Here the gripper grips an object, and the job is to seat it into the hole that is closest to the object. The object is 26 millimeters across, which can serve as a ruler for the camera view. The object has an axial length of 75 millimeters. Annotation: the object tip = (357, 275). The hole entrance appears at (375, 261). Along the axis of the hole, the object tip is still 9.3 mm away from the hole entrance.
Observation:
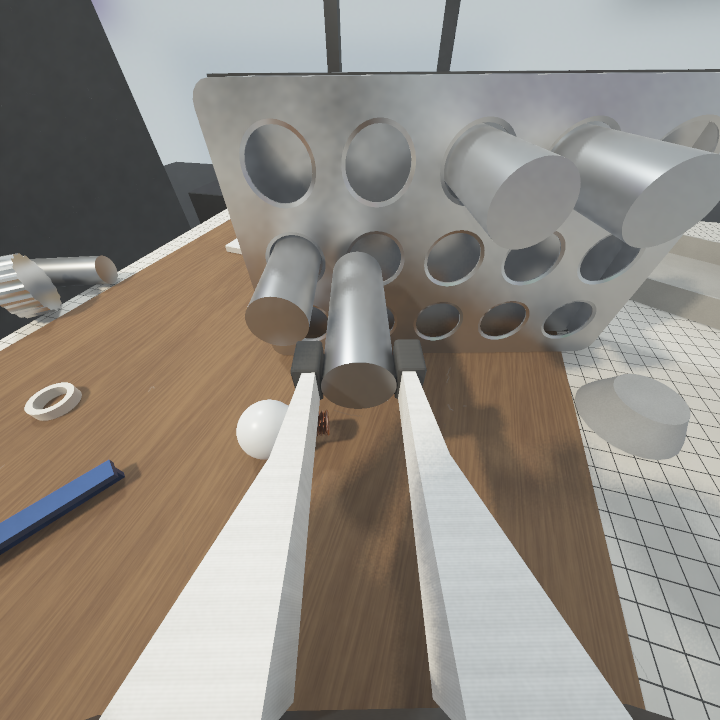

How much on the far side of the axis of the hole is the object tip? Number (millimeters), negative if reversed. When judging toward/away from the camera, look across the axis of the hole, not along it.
2.4
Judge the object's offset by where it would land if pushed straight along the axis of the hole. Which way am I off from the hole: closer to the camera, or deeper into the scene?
Deeper into the scene.
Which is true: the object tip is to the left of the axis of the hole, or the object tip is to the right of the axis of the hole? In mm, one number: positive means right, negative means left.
-10.0
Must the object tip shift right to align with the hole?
Yes
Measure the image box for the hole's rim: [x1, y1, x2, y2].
[349, 234, 401, 284]
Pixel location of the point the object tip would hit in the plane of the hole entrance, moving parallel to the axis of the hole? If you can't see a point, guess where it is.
(357, 266)
